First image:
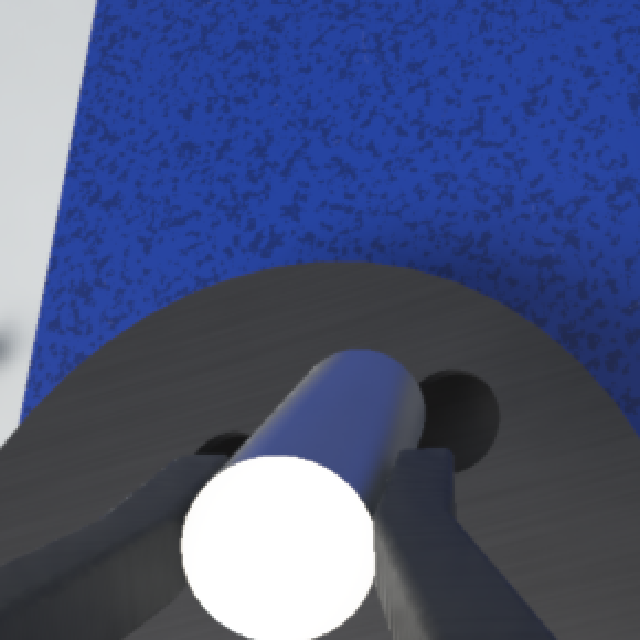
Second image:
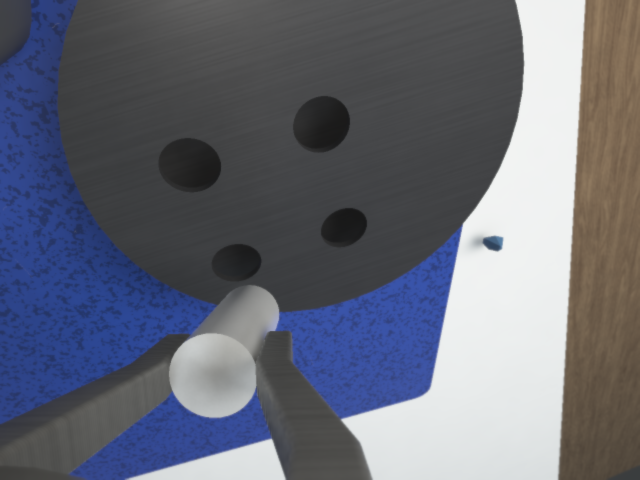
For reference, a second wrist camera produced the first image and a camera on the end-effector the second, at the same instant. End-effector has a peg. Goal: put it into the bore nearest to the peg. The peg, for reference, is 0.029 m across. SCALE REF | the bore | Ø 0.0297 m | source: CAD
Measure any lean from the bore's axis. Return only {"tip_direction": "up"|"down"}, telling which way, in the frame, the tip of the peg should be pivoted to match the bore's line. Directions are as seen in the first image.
{"tip_direction": "down"}
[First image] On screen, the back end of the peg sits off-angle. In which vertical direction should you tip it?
Up
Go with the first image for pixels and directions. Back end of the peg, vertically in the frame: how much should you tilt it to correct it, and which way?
32°, up
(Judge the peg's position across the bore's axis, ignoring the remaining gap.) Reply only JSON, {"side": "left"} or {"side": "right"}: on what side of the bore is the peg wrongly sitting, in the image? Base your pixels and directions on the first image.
{"side": "left"}
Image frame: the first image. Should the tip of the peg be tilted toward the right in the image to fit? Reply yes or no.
yes
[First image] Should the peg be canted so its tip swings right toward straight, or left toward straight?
Right
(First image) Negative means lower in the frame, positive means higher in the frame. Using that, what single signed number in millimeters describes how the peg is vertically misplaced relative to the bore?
-10.1 mm
